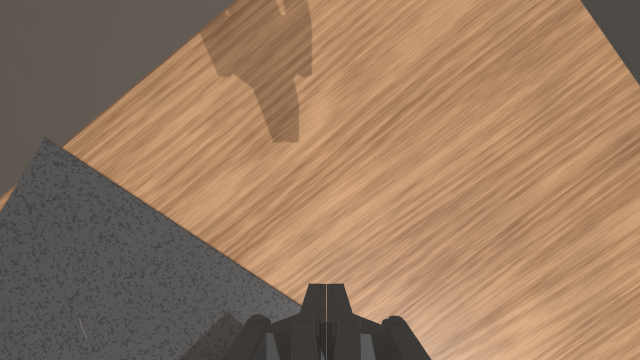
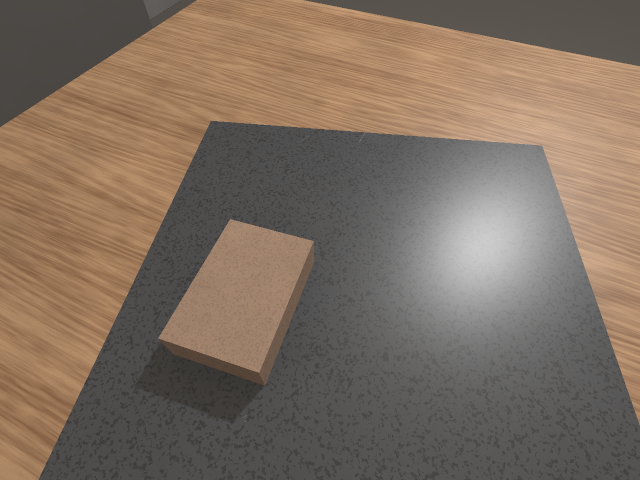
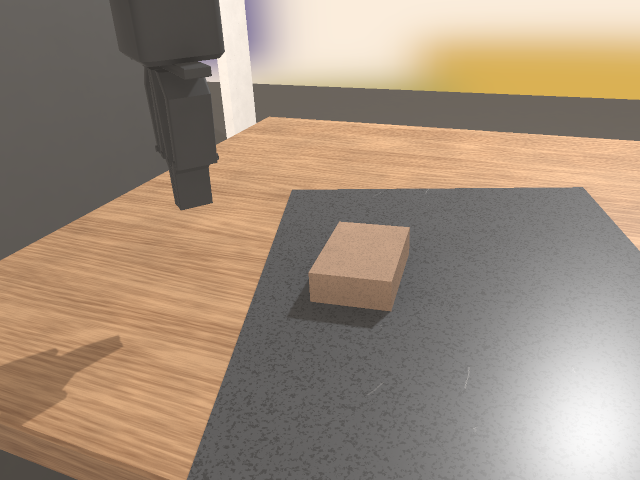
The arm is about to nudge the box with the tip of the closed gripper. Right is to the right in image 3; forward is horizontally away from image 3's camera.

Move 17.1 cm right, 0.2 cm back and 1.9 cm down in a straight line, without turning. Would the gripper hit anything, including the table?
No.
